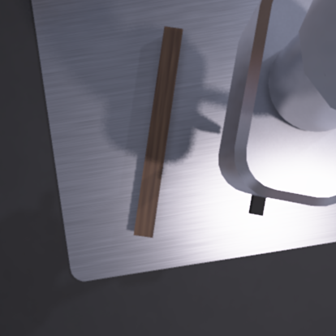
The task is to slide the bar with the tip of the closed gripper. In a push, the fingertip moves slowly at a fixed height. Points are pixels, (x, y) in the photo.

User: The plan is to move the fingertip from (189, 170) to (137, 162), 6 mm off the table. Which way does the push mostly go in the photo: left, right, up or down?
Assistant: left

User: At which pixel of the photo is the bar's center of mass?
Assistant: (158, 132)

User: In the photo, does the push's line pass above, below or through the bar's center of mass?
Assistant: Below it

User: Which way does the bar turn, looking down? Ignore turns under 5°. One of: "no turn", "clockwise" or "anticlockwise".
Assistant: clockwise
